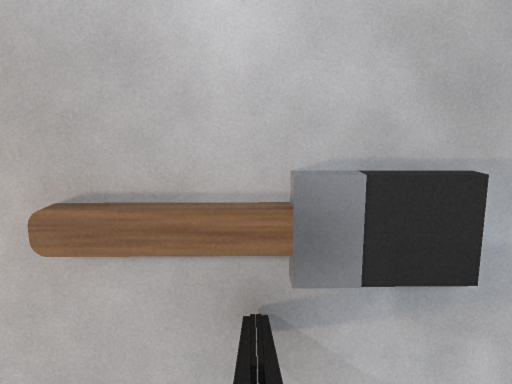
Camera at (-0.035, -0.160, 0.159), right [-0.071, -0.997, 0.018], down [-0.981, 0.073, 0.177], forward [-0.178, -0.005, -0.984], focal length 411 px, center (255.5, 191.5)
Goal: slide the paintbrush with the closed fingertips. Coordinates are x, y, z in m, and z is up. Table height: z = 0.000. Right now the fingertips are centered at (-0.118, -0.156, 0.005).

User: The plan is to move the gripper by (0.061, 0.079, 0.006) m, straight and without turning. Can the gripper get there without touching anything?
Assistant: No
